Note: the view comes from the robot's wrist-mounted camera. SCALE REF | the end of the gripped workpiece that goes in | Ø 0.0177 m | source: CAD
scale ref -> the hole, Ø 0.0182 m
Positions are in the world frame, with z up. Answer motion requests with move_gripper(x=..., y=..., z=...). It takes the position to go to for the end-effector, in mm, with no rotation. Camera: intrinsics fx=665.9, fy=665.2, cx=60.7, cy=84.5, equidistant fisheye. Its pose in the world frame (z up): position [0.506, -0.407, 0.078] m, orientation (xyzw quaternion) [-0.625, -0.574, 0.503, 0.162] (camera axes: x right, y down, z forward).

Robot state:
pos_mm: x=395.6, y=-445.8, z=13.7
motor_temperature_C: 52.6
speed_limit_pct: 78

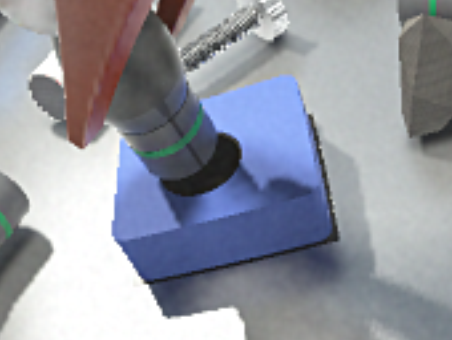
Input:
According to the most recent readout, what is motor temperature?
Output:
52.6 C
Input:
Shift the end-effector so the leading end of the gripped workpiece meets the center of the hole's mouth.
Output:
move_gripper(x=397.0, y=-442.8, z=9.4)
